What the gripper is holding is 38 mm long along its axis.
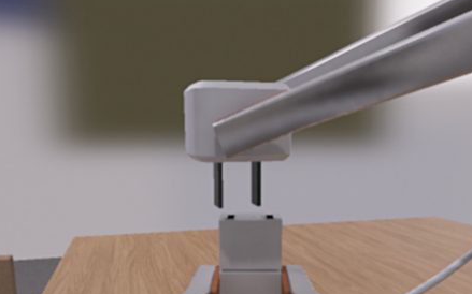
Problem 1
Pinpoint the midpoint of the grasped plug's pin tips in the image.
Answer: [237, 206]
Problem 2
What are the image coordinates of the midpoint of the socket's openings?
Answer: [250, 216]
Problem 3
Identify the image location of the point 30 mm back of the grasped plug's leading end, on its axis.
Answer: [236, 111]
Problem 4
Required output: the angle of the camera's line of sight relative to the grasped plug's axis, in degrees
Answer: 80 deg
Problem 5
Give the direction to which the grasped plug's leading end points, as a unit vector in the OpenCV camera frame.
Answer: [0.00, 0.98, 0.21]
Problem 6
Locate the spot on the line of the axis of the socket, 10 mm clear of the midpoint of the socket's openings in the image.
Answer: [250, 186]
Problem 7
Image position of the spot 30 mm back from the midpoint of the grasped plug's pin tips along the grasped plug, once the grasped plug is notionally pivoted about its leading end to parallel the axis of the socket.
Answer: [236, 111]
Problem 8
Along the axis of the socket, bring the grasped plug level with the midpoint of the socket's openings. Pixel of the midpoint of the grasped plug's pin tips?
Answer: [237, 216]
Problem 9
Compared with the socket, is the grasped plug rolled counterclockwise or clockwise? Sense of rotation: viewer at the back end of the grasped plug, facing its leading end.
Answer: counterclockwise
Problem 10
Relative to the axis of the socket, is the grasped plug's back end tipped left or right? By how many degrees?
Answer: 0 deg
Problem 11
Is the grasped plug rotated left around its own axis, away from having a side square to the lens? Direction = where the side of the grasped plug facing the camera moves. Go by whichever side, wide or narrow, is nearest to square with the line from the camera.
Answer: no
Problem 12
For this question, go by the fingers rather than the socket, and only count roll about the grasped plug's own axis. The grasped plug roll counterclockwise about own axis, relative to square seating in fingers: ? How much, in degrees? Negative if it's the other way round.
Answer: +17
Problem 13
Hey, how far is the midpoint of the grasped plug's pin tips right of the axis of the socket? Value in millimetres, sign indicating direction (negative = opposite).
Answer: -4.2
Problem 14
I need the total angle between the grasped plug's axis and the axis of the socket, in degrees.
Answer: 0 deg
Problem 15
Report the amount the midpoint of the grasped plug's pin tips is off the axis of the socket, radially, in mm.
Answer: 4.2 mm
